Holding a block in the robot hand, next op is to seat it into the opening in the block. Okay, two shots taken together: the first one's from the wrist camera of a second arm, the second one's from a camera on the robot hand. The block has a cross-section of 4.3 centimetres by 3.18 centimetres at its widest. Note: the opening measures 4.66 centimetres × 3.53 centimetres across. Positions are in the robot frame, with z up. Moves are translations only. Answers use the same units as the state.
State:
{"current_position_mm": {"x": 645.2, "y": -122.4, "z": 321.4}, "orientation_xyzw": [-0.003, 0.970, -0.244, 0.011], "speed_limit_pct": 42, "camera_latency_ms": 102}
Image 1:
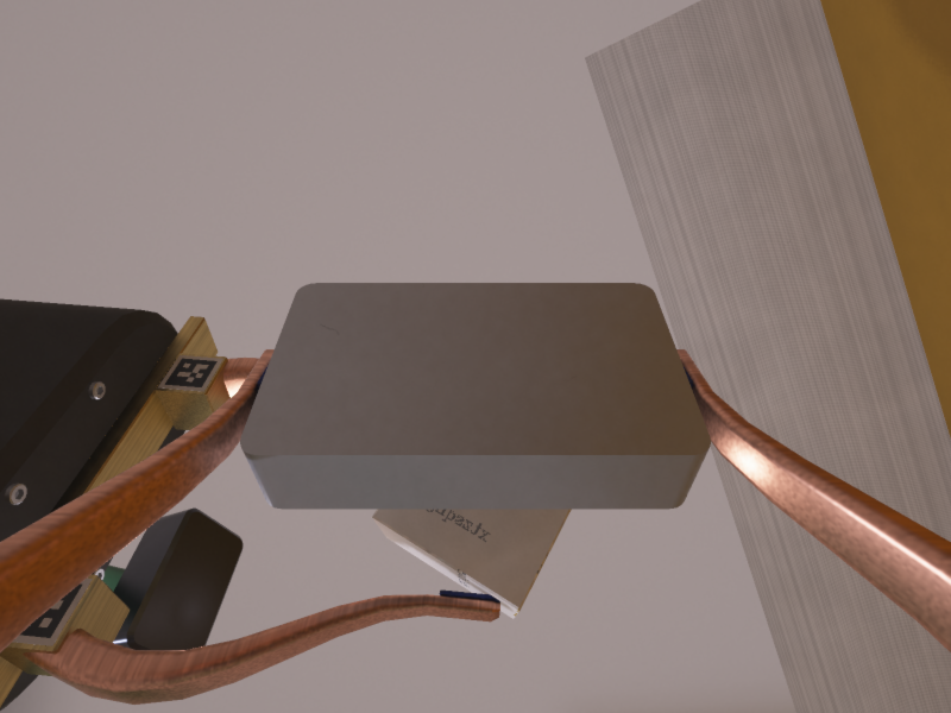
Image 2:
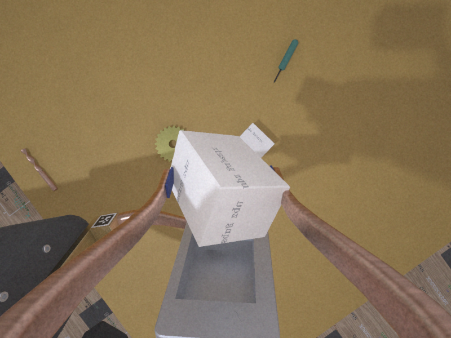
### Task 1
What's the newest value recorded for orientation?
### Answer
[-0.003, 0.970, -0.244, 0.011]
